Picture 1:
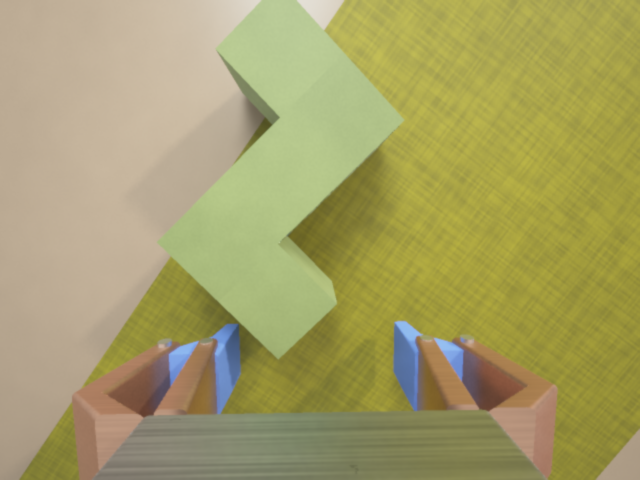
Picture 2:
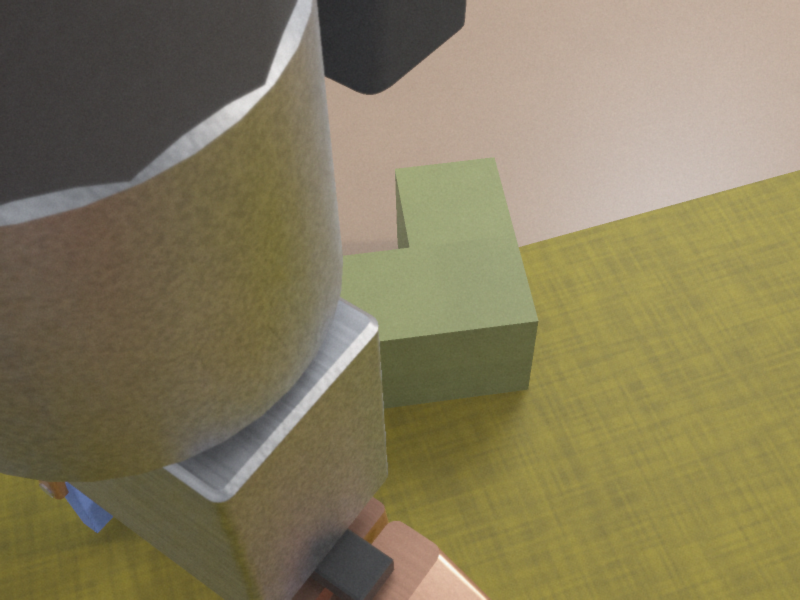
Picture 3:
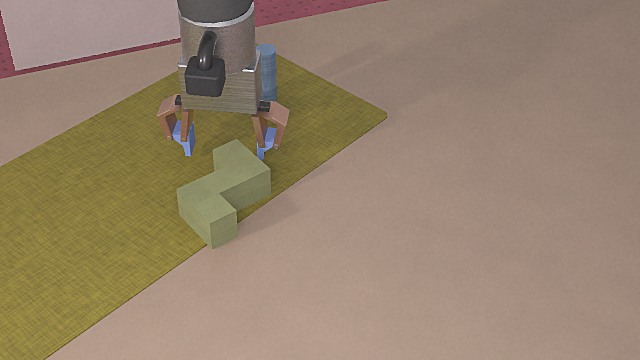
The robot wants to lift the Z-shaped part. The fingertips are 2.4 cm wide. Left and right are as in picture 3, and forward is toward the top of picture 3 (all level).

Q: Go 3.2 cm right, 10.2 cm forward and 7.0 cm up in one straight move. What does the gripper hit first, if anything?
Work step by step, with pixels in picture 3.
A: Path of the gripper's tip: (226, 151) to (259, 42)
Height above the table: 0.8 cm to 7.8 cm
Nothing is in the way.
Answer: Nothing
